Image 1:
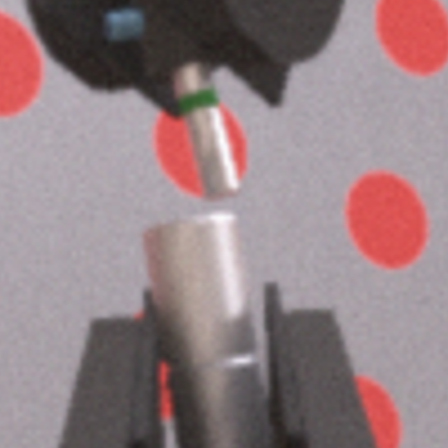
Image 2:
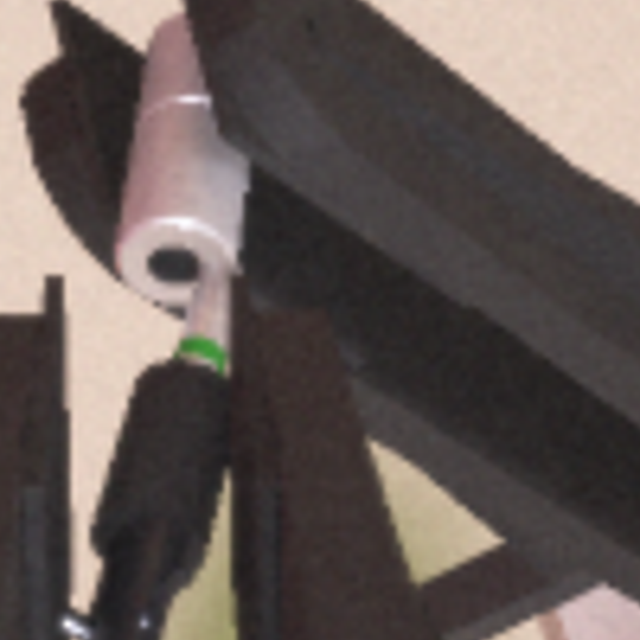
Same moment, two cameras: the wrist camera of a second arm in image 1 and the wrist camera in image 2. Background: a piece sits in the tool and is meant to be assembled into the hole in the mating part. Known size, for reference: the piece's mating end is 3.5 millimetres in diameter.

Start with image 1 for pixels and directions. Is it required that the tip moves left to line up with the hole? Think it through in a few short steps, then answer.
Tip at [222, 195], hole at [188, 222]
Gap along the axis ≈ 1.8 mm
Pushed straight in, it lands at [225, 215]
Its miss has a component of 37.8 px right
Scale that way ≈ 11.1 px/mm
Offset = 37.8 / 11.1 = 3.4 mm
Final answer: Yes

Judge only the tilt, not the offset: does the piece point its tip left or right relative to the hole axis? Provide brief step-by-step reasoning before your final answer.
Tip at [222, 195]
10 mm back along its center line: [195, 89]
If it were straight, that would be at [205, 85]
The difference has a component of 10.0 px left
At about 11.14 px/mm, that's 10.0 / 11.14 = 0.9 mm
Its tail end leans asin(0.9 / 10) = 5° that way, so its tip points right
Final answer: Right

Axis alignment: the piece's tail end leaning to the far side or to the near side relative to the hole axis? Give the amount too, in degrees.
4° to the far side
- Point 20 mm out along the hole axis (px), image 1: [153, 4]
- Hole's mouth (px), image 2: [175, 265]
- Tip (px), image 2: [222, 276]
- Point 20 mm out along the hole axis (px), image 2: [146, 480]
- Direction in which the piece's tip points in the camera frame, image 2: [0.21, -0.74, 0.64]
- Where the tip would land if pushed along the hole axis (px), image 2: [224, 258]

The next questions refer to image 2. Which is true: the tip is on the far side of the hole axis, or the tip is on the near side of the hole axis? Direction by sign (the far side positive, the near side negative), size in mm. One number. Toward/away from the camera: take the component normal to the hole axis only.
-1.3
